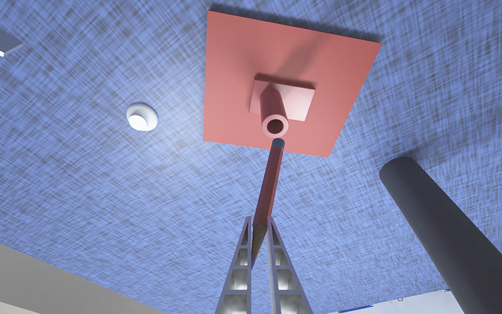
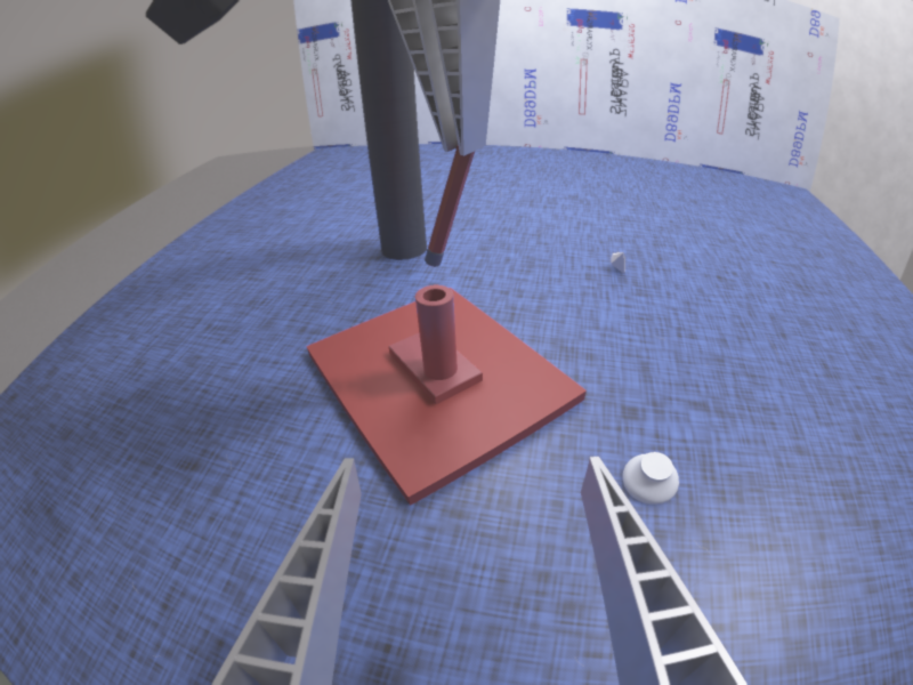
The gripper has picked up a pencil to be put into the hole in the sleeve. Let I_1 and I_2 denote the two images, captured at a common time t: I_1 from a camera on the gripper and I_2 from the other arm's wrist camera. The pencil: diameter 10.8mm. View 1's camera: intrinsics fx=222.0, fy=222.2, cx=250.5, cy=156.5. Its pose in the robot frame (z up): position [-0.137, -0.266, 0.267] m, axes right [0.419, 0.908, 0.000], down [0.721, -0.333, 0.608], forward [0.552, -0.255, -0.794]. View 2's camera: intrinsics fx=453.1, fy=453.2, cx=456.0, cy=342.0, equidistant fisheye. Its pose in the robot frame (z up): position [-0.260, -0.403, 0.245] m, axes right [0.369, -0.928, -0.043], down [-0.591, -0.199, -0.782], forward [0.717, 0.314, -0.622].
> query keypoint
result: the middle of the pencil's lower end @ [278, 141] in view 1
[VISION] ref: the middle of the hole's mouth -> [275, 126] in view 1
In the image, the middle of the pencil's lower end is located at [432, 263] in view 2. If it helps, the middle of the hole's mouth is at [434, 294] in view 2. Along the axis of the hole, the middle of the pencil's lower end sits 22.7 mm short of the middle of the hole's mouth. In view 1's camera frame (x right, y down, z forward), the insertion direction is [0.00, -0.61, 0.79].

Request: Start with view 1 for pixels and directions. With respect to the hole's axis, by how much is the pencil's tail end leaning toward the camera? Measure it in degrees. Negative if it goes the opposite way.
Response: -9
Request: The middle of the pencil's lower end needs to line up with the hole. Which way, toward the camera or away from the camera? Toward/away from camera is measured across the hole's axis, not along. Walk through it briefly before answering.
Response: View 1: leading end at [278, 141], hole at [275, 126]
View 2: leading end at [432, 263], hole at [434, 294]
Let g be the gap along the axis, d the offset away from view 1's camera, and s the offset to the right in view 1
s ≈ 0.8 mm
In view 1 it looks 13.1 mm out along the axis: 0.5 g + 0.86 d = 13.1
In view 2 it looks 20.2 mm out along the axis: 0.85 g + 0.42 d + 0.33 s = 20.2
Solving: g = 22.3 mm, d = 2.2 mm
Answer: Toward
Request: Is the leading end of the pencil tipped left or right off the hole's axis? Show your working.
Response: Leading end at [278, 141]
50 mm back along its center line: [268, 190]
If it were straight, that would be at [286, 182]
The difference has a component of 19.4 px left
At about 1.44 px/mm, that's 19.4 / 1.44 = 13.5 mm
Its tail end leans asin(13.5 / 50) = 16° that way, so its leading end points right
Answer: Right
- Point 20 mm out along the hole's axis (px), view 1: [277, 138]
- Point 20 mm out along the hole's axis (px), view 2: [431, 268]
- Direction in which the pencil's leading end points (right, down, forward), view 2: [-0.27, 0.74, 0.62]
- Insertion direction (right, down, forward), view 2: [0.04, 0.78, 0.62]
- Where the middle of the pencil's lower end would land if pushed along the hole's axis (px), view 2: [434, 293]
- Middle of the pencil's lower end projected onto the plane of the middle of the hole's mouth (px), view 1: [276, 128]
